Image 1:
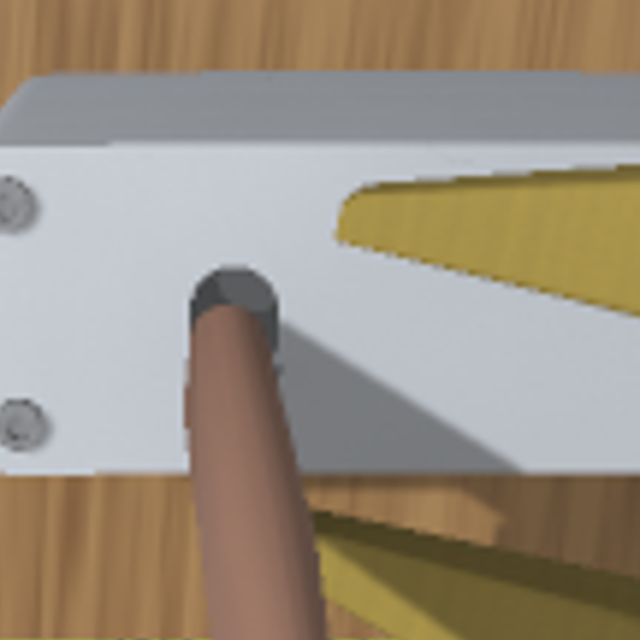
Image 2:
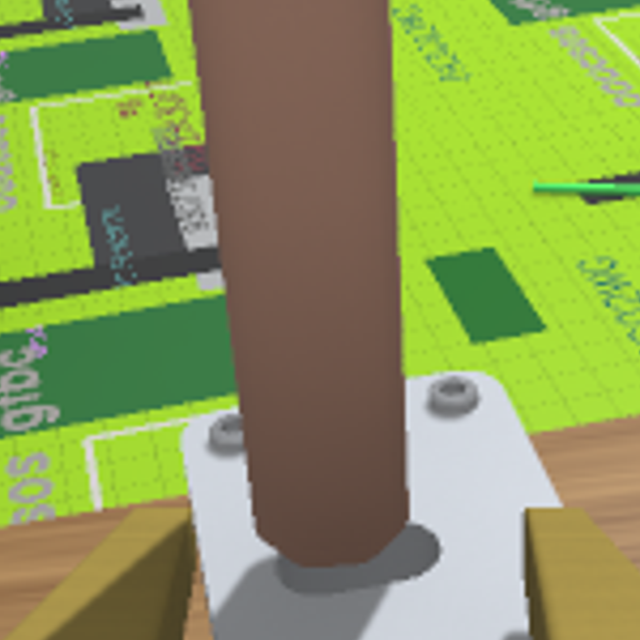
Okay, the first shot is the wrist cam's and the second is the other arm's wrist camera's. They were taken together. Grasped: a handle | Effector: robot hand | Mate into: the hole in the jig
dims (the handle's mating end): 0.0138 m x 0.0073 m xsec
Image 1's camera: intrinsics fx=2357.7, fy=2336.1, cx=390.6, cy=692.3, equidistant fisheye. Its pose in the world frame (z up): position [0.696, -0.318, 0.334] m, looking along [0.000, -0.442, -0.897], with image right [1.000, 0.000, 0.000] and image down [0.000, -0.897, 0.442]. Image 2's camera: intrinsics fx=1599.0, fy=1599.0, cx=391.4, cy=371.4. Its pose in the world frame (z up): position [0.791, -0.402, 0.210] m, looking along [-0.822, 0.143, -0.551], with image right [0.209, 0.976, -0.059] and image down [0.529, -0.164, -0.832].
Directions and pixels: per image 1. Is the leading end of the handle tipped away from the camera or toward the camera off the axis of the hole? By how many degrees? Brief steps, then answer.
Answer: If it were straight, the handle would be seen about 19° from end-on
It's seen about 18° from end-on
Its tail end leans 19 - 18 = 1° toward the camera, so its leading end points away from the camera
Final answer: 1° away
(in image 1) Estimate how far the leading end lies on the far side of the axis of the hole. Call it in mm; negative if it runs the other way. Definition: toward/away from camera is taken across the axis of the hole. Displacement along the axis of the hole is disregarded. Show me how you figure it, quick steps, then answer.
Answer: Image 1: leading end at (222, 361), hole at (235, 340)
Image 2: leading end at (334, 548), hole at (358, 557)
Let g be the gap along the axis, d the offset away from image 1's camera, and s the offset to the right in image 1
s ≈ -0.8 mm
In image 1 it looks 2.2 mm out along the axis: 0.31 g + 0.95 d + 0.01 s = 2.2
In image 2 it looks 1.0 mm out along the axis: 0.77 g + 0.06 d - 0.64 s = 1.0
Solving: g = 0.5 mm, d = 2.2 mm
Final answer: 2.2
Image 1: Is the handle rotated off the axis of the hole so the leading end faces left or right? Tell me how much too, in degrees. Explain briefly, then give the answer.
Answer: Leading end at (222, 361)
50 mm back along its center line: (257, 559)
If it were straight, that would be at (179, 561)
The difference has a component of 76.3 px right
At about 12.97 px/mm, that's 76.3 / 12.97 = 5.9 mm
Its tail end leans asin(5.9 / 50) = 7° that way, so its leading end points left
Final answer: 7° left
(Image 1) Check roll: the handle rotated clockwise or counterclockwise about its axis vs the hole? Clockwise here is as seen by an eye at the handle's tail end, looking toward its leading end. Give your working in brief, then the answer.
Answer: Across its leading end, its midline runs from (199, 359) to (244, 363)
Matched to the hole, that would run from (199, 362) to (244, 360)
So it's rolled about 8° clockwise
Final answer: Clockwise
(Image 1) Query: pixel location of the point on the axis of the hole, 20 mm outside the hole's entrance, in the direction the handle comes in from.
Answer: (221, 408)
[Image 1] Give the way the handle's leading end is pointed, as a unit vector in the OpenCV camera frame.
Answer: [-0.12, -0.44, 0.89]
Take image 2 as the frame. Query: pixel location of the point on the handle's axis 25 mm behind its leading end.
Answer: (316, 333)
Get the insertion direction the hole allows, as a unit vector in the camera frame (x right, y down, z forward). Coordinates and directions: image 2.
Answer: [0.06, 0.83, 0.55]
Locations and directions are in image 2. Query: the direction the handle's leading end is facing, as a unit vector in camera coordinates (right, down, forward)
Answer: [0.03, 0.76, 0.65]
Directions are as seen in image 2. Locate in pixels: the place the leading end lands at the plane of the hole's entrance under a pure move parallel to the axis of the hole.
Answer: (334, 552)
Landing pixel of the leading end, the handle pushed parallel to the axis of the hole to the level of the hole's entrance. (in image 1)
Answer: (222, 359)
